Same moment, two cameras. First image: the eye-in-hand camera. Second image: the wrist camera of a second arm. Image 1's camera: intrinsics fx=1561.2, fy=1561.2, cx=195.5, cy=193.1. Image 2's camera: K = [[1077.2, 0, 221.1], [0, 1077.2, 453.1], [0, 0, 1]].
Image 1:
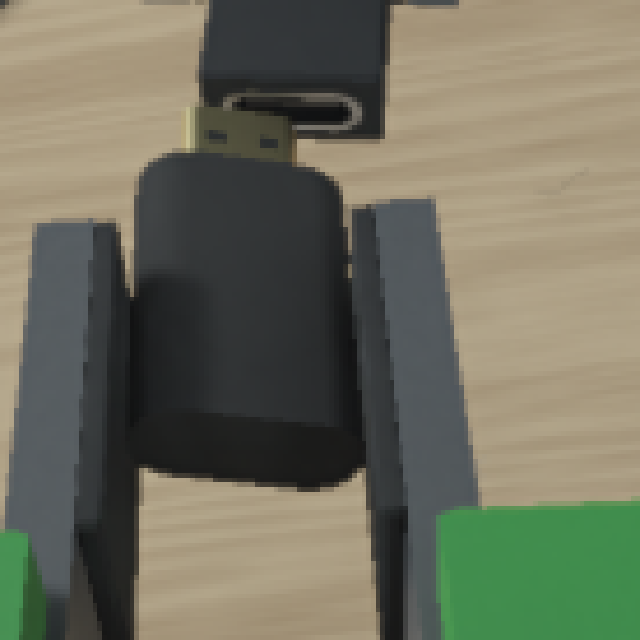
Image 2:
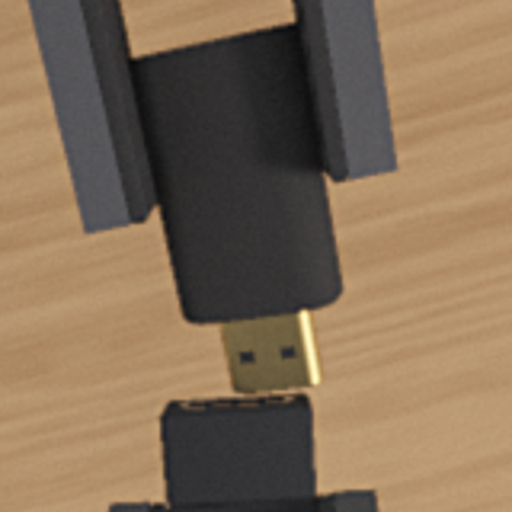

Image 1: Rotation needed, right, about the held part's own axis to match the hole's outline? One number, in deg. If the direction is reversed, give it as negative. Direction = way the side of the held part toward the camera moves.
-15

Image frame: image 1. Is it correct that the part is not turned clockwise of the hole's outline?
No

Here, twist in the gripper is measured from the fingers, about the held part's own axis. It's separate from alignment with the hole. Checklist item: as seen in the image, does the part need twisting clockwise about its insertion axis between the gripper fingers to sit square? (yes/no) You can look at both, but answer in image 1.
No

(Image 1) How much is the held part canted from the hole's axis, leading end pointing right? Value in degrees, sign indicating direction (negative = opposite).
-6

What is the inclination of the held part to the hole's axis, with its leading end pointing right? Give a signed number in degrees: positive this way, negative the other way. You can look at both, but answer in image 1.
-6

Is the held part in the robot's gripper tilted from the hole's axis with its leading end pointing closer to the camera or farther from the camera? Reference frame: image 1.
Farther

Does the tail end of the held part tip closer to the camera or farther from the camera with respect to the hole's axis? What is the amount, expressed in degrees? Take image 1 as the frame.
Closer, 9°
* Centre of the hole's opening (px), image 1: (291, 110)
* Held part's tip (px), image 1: (238, 121)
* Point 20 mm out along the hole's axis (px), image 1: (266, 351)
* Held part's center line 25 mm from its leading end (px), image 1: (245, 399)
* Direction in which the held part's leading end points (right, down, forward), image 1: [0.00, -0.70, 0.72]
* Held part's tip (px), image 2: (278, 387)
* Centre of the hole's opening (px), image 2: (236, 402)
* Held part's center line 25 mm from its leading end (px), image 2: (220, 91)
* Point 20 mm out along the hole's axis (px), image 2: (220, 167)
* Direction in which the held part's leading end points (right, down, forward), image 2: [0.20, 0.92, 0.34]
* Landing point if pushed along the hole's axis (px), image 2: (278, 399)
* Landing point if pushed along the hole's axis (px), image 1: (239, 109)

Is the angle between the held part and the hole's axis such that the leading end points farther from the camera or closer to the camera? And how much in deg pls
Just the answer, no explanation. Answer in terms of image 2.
Farther, 8°

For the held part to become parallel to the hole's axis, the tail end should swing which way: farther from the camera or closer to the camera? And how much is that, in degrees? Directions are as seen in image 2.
Farther, 8°
